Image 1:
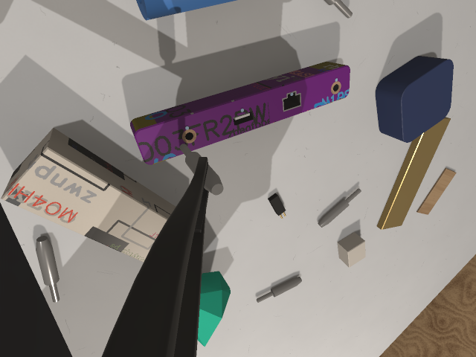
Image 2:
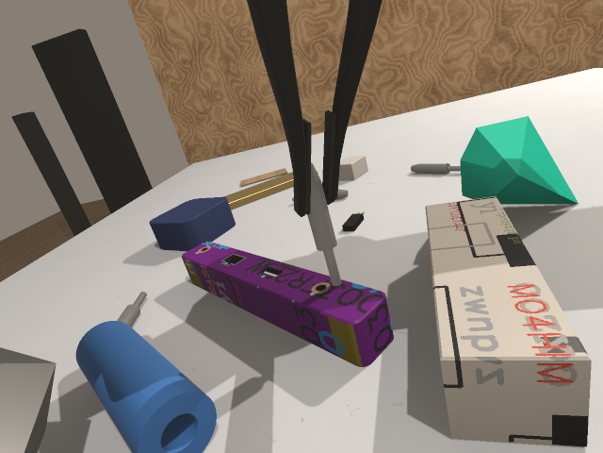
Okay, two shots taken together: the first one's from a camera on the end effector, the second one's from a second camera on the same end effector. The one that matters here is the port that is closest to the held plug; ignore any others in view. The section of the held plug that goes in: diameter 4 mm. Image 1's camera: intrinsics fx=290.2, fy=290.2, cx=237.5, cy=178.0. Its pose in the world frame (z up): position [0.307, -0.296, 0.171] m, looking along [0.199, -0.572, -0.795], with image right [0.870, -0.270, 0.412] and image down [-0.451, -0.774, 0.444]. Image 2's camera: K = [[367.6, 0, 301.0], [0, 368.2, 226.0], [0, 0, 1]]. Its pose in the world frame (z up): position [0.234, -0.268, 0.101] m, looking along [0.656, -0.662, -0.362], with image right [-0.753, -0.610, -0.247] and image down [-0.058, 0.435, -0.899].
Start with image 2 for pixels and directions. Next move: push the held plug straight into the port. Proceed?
Not yet. Move the held plug 6.9 mm left and 0.9 mm to the far side. Then push it straight in.
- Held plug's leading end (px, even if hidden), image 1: [182, 146]
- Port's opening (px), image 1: [189, 136]
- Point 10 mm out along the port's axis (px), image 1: [194, 142]
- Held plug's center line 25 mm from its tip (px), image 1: [197, 164]
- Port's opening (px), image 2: [320, 288]
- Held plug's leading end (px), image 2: [337, 284]
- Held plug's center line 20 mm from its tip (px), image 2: [325, 241]
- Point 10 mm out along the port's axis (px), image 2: [315, 267]
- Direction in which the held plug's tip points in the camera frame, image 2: [0.26, 0.90, 0.34]
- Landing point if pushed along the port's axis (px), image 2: [337, 285]
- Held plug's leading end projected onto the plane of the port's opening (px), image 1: [182, 146]
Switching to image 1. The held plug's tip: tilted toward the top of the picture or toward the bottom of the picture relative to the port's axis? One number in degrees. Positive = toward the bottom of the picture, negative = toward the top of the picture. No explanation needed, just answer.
0
